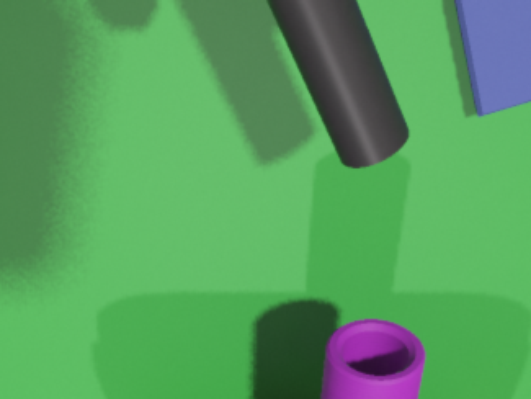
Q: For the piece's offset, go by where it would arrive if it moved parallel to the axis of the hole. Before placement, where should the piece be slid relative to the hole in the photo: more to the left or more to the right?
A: It should be slid more to the right.
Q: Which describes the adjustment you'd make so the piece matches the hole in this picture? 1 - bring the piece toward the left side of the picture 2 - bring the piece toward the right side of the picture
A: 2
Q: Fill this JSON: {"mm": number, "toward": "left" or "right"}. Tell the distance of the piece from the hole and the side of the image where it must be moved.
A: {"mm": 3.3, "toward": "right"}
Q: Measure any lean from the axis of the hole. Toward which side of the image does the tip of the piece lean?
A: Right
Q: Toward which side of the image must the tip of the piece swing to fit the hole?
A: Left
